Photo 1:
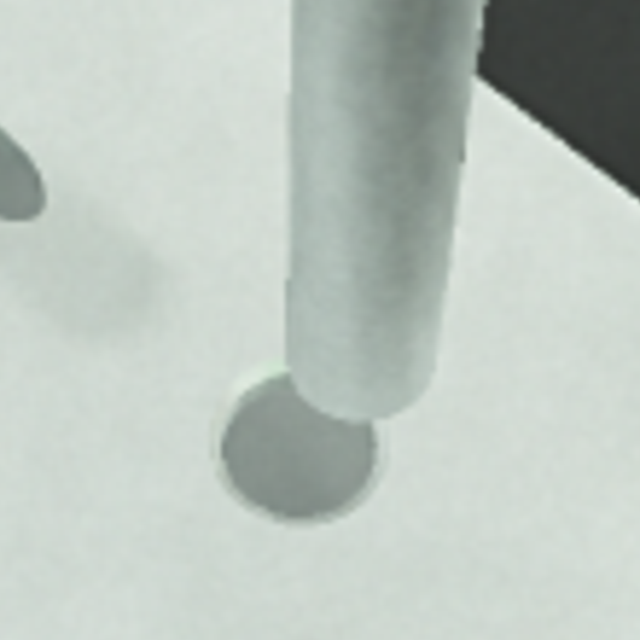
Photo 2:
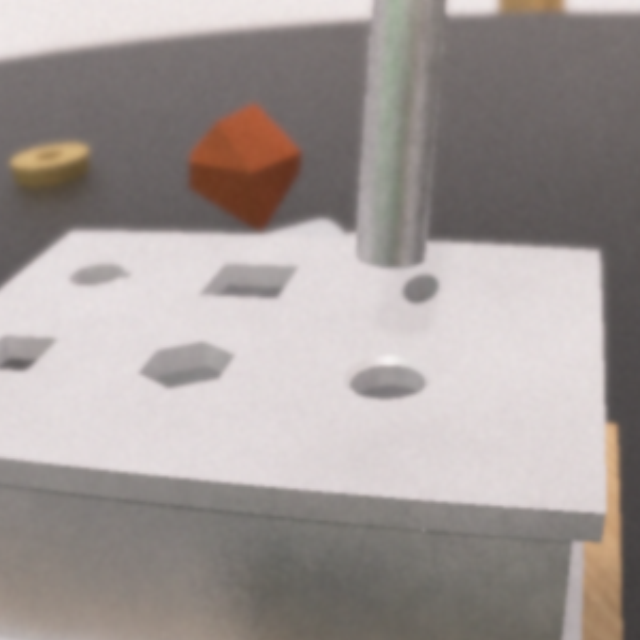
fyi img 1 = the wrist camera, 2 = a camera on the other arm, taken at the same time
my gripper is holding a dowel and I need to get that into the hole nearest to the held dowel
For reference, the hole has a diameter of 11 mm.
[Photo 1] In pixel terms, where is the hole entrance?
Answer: (299, 440)
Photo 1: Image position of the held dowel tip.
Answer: (360, 359)
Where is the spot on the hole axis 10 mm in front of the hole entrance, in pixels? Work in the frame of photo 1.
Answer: (308, 396)
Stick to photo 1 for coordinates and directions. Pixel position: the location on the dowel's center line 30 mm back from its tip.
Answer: (380, 93)
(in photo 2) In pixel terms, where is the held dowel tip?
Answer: (390, 260)
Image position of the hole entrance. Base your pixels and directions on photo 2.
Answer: (387, 377)
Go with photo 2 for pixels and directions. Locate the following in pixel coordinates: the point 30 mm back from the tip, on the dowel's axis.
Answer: (407, 35)
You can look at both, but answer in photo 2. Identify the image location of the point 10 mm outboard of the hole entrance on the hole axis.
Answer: (385, 314)
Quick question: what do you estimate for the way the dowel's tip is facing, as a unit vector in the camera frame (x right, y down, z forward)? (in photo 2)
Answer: [-0.08, 0.92, 0.38]
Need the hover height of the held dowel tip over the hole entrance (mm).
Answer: 19 mm
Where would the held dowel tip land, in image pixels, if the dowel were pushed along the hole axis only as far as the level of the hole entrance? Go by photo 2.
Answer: (393, 385)
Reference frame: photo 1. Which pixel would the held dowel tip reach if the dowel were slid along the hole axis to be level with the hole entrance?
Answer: (337, 448)
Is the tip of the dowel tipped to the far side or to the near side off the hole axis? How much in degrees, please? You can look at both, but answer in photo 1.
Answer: near side, 7.0°
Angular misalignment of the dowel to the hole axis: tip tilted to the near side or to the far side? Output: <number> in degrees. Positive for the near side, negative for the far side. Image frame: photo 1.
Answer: +7.0
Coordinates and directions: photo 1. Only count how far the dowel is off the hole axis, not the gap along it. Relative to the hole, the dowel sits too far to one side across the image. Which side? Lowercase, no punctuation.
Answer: right
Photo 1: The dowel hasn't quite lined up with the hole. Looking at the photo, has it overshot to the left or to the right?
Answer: It has overshot to the right.
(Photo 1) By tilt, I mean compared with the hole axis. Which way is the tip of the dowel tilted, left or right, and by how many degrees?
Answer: Right, 4.4 degrees
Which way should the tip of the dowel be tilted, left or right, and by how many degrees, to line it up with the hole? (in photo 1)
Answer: Left, 4.4 degrees
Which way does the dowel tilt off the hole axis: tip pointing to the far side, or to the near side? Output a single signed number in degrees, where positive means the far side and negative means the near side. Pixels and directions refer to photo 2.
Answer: -6.3
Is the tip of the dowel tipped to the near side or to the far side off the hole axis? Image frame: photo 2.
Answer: near side
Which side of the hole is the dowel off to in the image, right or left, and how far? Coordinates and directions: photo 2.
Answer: Right, 1 mm
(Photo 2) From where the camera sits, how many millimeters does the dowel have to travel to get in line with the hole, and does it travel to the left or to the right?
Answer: 1 mm, to the left
